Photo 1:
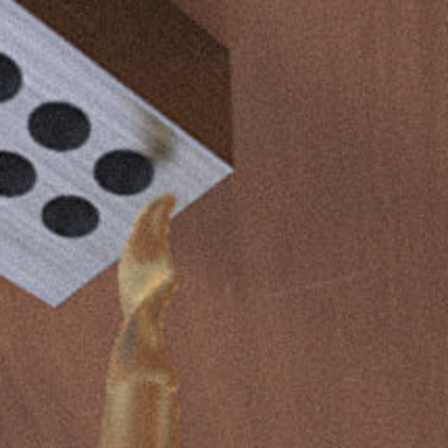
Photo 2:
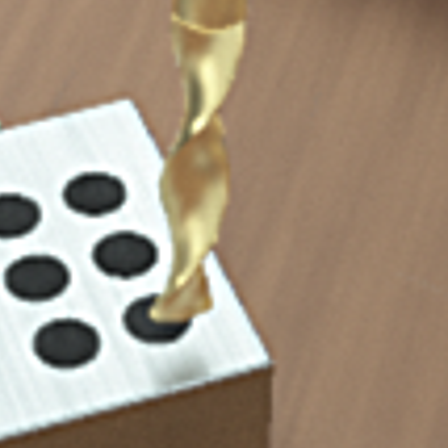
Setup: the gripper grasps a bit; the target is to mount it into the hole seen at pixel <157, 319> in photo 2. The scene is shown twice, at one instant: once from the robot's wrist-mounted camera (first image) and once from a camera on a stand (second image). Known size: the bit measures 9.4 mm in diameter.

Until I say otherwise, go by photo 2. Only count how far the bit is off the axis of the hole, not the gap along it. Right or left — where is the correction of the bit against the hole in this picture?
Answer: Left

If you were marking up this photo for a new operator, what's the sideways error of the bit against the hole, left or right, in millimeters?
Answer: Right, 3.4 mm

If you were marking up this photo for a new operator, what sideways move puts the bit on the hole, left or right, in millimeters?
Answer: Left, 3.4 mm

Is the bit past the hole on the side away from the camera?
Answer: No

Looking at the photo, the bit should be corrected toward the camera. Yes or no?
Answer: No

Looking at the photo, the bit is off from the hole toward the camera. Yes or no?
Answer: Yes

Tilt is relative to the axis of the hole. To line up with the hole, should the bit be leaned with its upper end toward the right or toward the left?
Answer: Its upper end should be leaned toward the left.

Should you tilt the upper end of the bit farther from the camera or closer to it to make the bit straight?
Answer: closer

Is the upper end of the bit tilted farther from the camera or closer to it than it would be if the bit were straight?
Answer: farther

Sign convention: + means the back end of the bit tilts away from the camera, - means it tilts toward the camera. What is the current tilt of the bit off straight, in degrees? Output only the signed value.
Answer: +11
